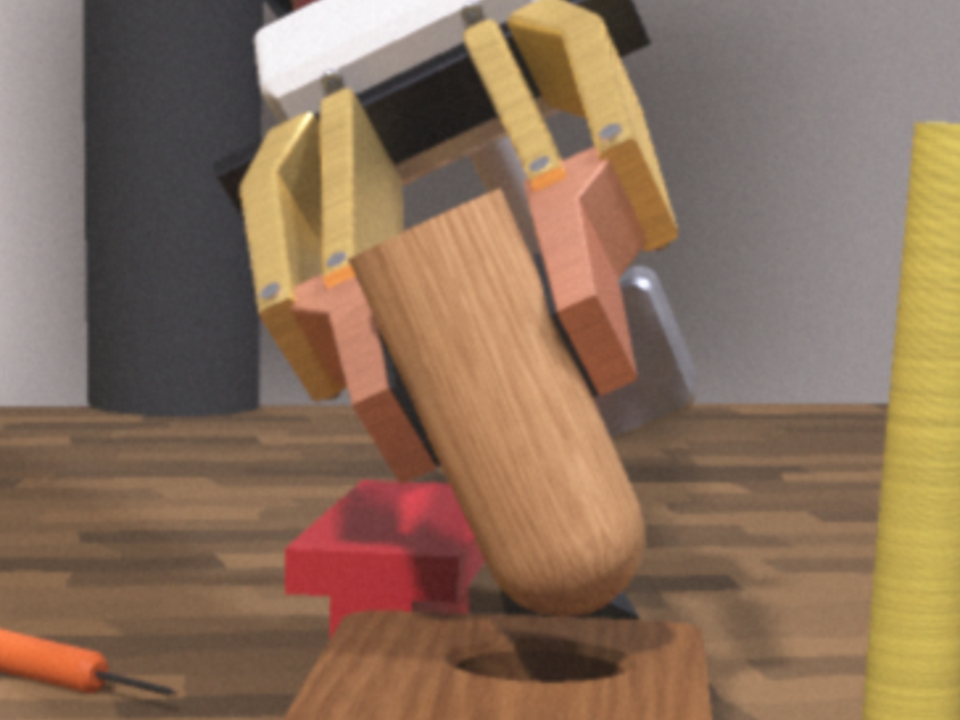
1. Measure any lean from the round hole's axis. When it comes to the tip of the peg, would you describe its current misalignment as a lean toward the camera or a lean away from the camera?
Toward

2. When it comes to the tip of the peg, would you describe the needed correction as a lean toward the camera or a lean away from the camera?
Away

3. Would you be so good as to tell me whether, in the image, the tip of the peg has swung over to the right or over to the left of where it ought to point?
It has swung 26° over to the right.

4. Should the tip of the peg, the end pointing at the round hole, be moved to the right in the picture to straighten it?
No

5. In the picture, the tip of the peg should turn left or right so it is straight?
left

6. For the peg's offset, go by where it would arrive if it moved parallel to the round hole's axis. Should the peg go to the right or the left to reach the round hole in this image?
The left

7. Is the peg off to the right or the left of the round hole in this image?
The right

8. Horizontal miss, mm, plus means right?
10.3 mm
